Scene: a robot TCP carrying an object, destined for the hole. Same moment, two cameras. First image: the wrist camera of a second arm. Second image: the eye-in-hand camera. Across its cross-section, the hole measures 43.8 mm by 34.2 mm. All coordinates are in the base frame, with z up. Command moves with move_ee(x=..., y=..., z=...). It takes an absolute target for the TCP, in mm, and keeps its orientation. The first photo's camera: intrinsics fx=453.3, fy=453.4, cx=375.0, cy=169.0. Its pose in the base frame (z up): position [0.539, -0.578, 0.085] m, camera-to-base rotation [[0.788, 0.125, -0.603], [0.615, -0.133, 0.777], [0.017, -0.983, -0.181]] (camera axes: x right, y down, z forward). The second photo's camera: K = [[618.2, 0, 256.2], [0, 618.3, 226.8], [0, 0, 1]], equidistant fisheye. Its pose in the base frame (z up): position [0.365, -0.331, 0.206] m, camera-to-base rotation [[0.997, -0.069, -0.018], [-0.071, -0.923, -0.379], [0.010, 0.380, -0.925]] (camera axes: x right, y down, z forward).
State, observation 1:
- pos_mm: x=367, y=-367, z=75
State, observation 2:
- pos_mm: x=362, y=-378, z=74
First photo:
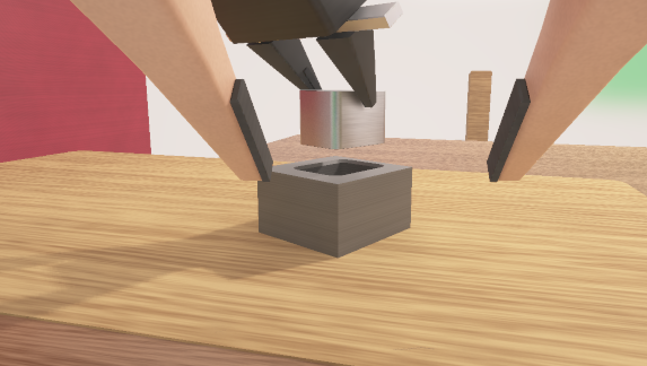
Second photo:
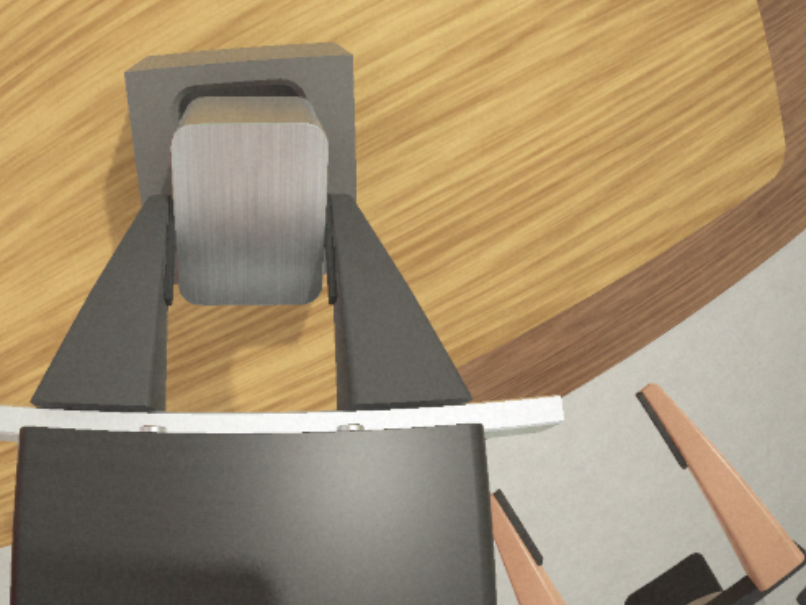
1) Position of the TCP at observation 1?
x=367, y=-367, z=75
